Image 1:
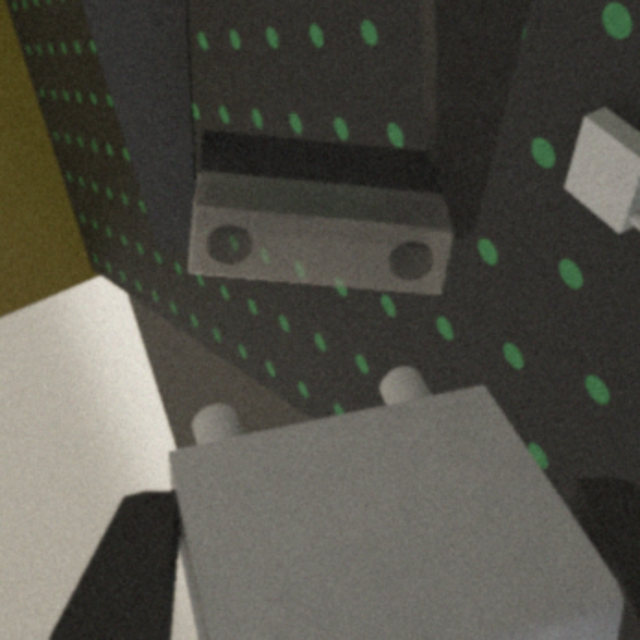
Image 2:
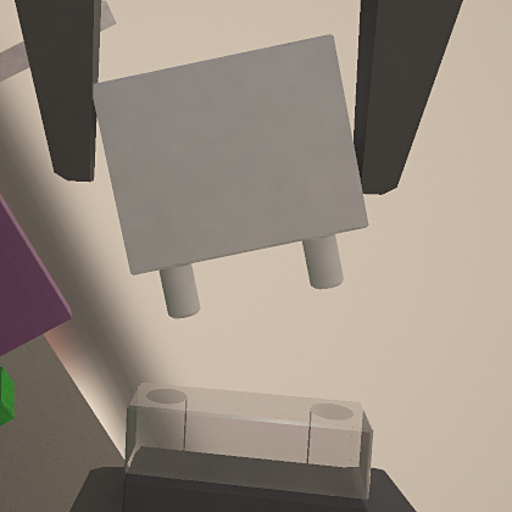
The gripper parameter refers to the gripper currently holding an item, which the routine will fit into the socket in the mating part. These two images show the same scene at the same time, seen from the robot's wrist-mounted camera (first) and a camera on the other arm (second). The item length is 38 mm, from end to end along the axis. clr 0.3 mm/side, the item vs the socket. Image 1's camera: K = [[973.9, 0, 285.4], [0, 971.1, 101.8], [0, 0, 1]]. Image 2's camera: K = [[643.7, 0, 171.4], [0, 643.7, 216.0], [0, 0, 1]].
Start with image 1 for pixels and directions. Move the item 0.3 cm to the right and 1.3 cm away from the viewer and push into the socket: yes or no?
No. That move goes the wrong way. Tilt the item's rear end 14.1° to the left and 2.4° toward the viewer, pivoting on its leading end. Turn it 7.6° clockwise, as seen from its rear end. Move the item 0.3 cm to the right and 1.3 cm toward the viewer. Then push it straight in.

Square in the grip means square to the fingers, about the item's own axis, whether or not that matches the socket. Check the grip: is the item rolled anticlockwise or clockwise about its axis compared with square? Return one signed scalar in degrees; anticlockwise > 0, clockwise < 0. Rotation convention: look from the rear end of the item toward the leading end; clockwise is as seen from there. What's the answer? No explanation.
-0.2
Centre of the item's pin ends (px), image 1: (308, 399)
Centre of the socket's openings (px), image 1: (321, 253)
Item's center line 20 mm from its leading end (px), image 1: (364, 528)
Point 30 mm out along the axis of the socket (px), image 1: (337, 416)
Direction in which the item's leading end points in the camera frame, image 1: [-0.27, -0.41, 0.87]
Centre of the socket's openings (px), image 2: (247, 403)
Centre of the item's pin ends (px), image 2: (256, 300)
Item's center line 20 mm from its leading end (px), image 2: (232, 178)
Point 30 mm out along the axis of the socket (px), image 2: (260, 194)
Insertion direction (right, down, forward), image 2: [-0.04, 0.99, 0.10]
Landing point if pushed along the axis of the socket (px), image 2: (252, 373)
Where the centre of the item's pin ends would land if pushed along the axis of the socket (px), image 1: (304, 337)

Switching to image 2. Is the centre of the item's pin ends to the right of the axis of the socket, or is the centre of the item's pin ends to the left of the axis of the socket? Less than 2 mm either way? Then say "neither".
neither

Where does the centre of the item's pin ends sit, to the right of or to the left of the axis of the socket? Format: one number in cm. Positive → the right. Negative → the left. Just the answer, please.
0.0
